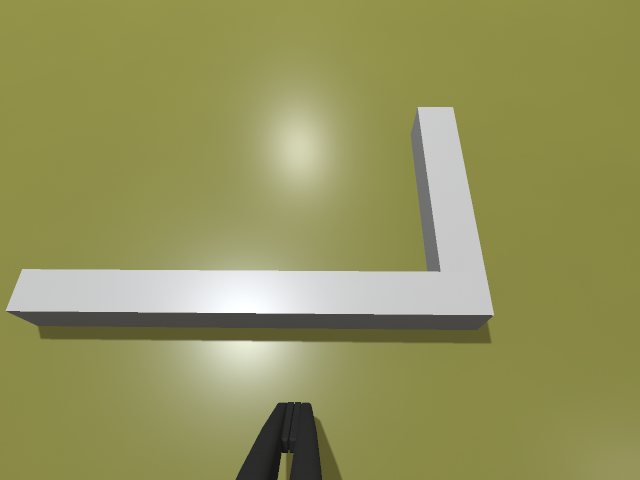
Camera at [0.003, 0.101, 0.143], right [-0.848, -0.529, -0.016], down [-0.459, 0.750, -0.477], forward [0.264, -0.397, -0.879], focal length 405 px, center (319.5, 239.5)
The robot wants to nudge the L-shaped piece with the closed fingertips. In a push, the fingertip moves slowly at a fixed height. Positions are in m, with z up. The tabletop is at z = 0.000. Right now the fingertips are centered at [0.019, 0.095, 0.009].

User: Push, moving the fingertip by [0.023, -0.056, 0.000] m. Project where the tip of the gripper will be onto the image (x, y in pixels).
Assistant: [326, 237]

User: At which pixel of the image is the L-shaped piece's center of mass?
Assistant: [320, 261]

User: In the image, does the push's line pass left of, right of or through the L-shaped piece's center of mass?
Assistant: Through it

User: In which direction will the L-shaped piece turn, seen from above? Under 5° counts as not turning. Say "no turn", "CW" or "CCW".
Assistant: no turn

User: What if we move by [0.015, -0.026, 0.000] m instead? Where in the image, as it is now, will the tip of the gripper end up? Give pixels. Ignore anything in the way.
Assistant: [300, 312]
